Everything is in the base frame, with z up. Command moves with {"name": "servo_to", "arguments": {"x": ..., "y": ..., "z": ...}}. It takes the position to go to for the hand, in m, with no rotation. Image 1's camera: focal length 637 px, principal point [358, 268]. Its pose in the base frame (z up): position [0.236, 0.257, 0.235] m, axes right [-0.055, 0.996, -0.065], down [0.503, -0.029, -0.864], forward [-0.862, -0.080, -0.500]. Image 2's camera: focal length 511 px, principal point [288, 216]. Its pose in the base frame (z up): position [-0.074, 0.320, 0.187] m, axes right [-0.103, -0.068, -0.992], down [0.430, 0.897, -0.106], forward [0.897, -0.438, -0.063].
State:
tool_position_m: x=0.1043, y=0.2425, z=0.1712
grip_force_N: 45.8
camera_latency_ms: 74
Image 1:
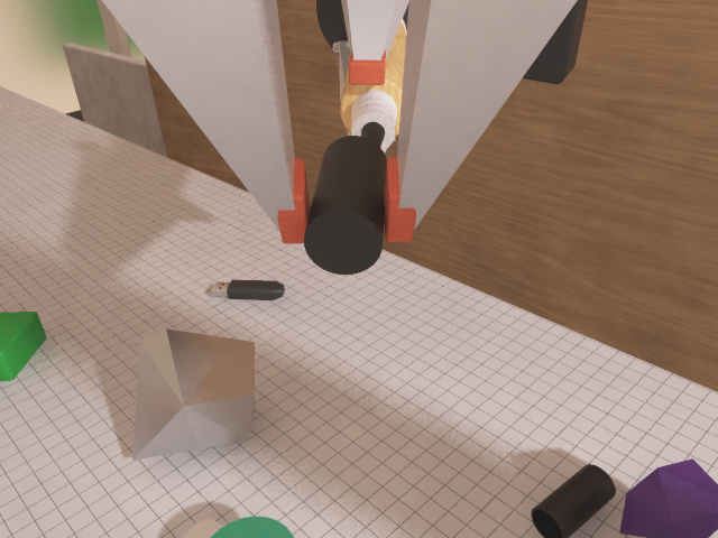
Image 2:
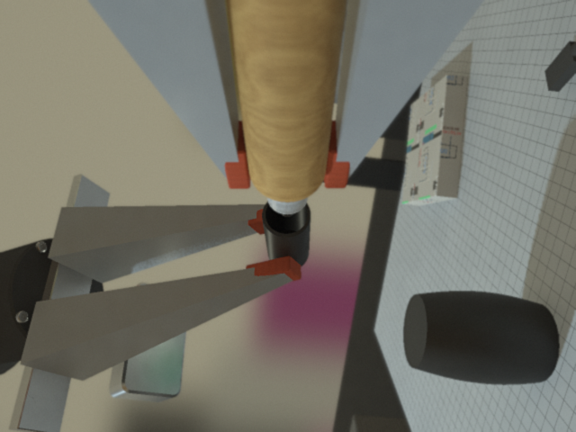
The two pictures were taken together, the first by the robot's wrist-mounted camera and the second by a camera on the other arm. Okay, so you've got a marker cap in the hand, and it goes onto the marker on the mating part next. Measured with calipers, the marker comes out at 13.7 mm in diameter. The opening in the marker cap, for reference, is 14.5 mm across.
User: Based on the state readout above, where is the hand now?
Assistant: x=0.1043, y=0.2425, z=0.1712
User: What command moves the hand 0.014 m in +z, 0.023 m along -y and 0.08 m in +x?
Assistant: {"name": "servo_to", "arguments": {"x": 0.1843, "y": 0.2195, "z": 0.1852}}
